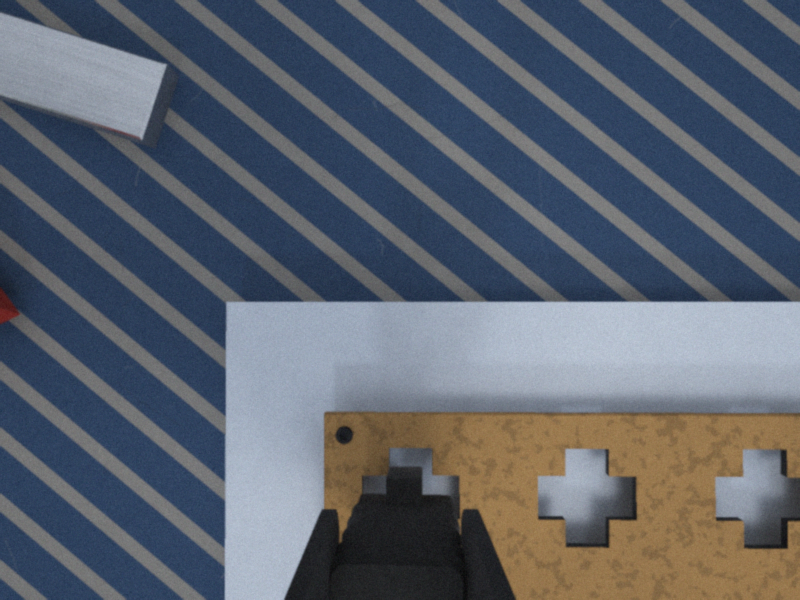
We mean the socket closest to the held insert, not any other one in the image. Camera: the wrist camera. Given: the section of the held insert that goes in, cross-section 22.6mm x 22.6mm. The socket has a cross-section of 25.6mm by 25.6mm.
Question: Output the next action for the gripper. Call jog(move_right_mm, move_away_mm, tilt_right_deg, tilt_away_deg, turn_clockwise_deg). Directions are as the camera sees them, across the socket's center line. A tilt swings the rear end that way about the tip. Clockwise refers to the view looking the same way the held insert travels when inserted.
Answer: jog(1.2, -1.8, 2, 2, 0)
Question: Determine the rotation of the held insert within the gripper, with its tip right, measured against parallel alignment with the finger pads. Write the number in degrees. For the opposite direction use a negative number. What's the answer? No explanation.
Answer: 3
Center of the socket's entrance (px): (410, 497)
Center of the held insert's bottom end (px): (406, 509)
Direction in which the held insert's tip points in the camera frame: [0.05, 0.05, 1.00]
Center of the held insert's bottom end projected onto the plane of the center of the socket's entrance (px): (406, 503)
